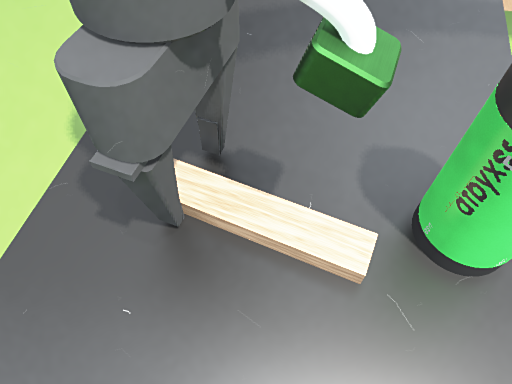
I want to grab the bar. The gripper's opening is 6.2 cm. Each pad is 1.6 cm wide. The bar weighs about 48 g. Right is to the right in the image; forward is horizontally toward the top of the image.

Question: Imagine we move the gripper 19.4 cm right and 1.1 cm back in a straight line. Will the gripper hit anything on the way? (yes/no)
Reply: yes
